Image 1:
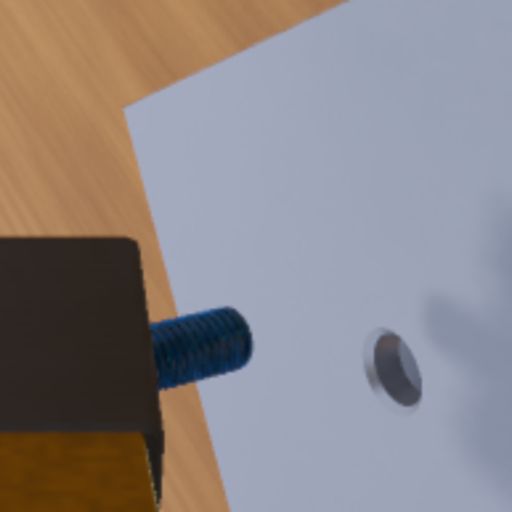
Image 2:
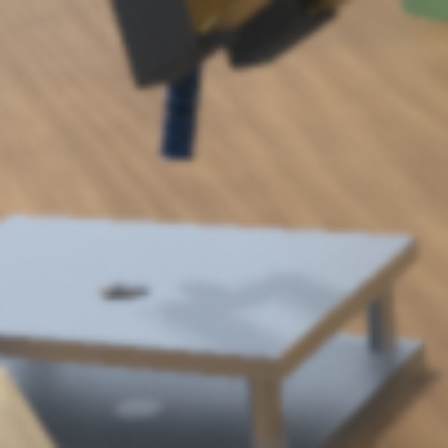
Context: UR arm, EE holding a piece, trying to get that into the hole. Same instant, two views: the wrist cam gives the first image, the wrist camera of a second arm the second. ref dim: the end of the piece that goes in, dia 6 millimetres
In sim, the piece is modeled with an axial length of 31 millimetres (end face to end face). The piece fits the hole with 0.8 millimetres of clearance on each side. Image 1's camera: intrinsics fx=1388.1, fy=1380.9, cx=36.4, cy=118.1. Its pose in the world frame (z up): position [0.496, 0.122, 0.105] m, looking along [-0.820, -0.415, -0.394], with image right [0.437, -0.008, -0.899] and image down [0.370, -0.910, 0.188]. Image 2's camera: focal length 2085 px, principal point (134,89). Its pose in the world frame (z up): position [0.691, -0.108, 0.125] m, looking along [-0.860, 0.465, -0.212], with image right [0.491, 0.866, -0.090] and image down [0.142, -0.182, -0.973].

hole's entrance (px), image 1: (391,371)
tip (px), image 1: (232,337)
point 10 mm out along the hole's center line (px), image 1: (309,398)
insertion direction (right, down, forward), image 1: [0.90, -0.19, 0.39]
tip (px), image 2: (176,156)
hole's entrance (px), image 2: (125,290)
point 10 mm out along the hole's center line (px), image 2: (119,231)
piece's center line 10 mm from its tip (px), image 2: (182,96)
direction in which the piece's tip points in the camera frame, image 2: [-0.09, 0.97, 0.24]
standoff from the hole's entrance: 20 mm
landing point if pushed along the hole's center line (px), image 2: (187,277)
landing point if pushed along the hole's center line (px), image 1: (411,285)
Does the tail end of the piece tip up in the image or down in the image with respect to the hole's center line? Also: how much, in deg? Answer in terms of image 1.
up, 2°
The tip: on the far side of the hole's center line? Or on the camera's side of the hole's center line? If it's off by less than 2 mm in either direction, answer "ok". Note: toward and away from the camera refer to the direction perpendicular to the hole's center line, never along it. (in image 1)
camera's side
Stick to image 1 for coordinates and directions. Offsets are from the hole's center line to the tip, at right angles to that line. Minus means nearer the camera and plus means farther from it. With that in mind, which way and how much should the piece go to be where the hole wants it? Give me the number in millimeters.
+8 mm
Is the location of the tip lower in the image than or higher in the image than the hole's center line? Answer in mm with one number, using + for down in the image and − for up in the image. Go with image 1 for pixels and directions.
-7
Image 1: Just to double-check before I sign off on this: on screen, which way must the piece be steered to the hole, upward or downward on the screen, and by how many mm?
Downward, 7 mm
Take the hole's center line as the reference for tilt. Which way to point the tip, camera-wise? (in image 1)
Toward the camera.
